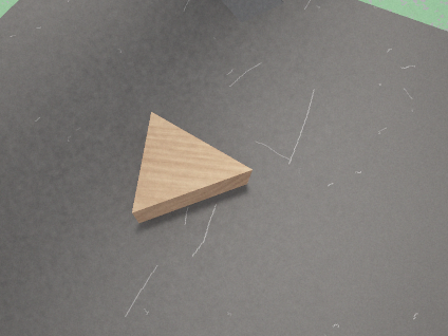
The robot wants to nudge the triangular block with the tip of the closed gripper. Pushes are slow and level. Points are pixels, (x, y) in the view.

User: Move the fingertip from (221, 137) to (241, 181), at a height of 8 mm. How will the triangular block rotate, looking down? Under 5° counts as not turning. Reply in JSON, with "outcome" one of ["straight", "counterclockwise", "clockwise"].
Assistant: {"outcome": "clockwise"}
